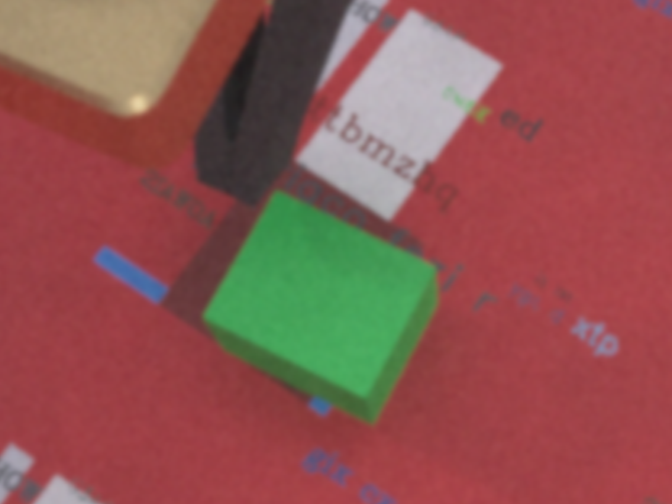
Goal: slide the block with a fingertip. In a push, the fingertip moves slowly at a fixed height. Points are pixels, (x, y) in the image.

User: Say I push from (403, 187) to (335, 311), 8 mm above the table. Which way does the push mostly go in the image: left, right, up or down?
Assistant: down

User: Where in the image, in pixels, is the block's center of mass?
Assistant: (326, 310)

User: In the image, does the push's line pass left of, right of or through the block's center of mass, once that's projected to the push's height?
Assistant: Through it

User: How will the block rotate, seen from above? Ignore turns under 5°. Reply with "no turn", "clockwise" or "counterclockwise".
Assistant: no turn
